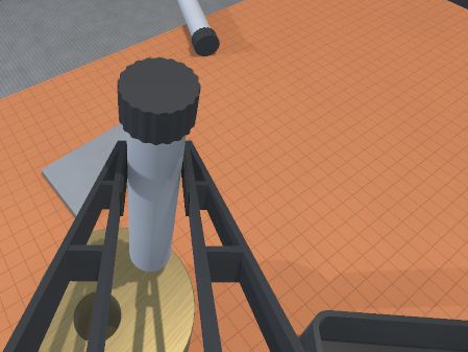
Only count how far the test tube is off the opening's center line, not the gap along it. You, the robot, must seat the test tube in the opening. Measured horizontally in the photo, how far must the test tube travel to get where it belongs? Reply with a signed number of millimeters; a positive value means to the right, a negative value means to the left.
-25.3 mm

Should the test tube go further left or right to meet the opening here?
left

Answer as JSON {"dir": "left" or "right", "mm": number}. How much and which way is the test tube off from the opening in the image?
{"dir": "right", "mm": 25.3}

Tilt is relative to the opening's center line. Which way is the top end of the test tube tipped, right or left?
It's tipped right.

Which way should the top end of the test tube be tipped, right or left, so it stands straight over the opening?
It should be tipped left.

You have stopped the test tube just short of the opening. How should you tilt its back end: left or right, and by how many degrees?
Left, 1.7°

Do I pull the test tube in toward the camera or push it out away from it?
Pull it in toward the camera, 19.3 mm.

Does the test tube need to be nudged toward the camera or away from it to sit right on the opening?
Toward it
